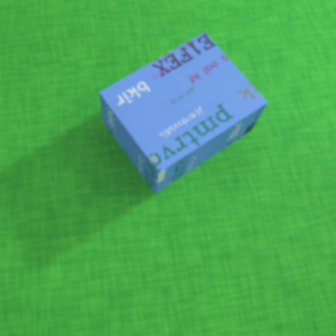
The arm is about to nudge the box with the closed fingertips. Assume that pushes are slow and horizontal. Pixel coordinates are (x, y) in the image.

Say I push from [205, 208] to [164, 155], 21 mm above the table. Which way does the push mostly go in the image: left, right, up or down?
up

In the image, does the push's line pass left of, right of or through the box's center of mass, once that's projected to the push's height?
Left of it

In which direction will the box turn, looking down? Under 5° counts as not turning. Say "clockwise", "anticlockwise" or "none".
clockwise
